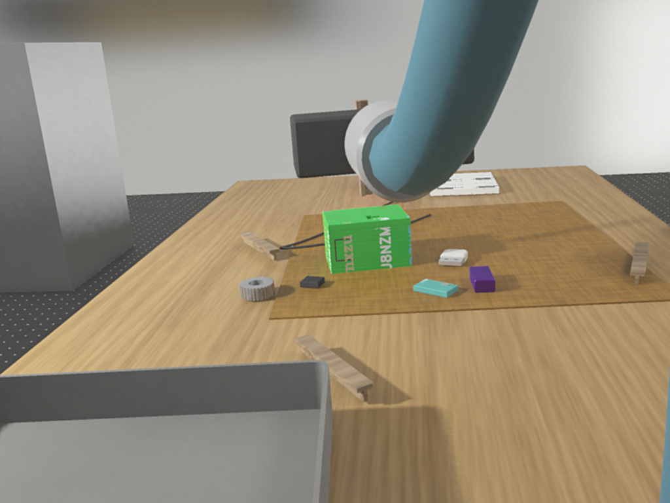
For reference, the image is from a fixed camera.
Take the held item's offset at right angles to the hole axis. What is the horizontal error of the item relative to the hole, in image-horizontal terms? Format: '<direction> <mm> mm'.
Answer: left 5.1 mm
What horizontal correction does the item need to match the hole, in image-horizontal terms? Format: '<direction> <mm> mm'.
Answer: right 5.1 mm
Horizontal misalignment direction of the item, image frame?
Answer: left
